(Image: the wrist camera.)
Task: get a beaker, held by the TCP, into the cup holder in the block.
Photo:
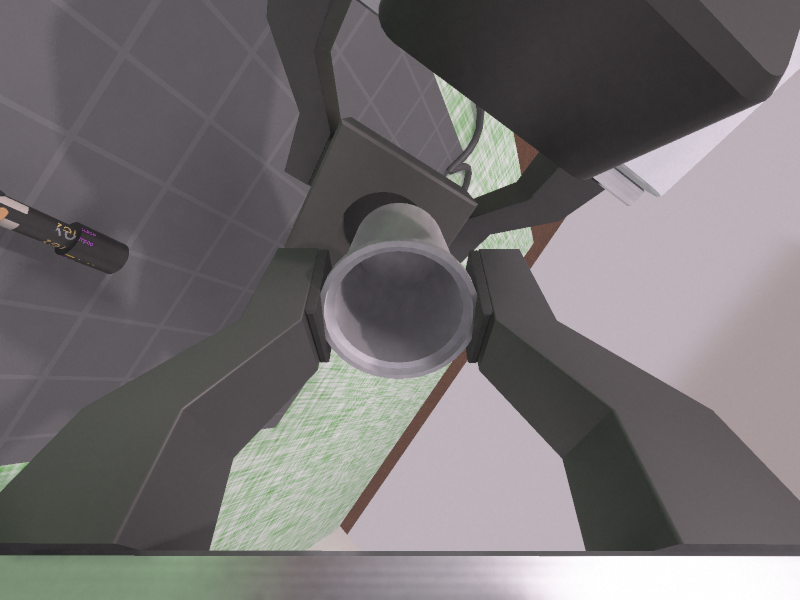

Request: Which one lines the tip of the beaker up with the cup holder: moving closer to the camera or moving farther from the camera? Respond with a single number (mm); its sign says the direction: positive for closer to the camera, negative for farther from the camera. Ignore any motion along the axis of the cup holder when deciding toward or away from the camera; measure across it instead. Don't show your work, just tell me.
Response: -2.7
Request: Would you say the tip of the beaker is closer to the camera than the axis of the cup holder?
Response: yes
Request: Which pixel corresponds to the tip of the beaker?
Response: (398, 247)
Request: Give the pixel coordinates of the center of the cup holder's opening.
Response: (384, 239)
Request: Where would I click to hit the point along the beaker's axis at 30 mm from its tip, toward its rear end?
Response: (398, 302)
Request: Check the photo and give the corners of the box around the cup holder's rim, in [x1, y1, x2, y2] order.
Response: [337, 192, 430, 281]
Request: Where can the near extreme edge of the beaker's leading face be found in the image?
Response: (402, 203)
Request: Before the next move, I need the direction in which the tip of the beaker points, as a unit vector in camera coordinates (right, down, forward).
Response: [0.00, -0.48, 0.88]
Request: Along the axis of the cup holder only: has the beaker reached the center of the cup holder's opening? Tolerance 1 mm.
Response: no
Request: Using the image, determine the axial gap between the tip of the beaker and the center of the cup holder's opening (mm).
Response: 13.3 mm
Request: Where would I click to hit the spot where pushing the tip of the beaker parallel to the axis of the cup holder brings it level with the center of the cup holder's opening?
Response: (399, 232)
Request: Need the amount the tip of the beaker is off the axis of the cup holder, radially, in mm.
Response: 5.1 mm
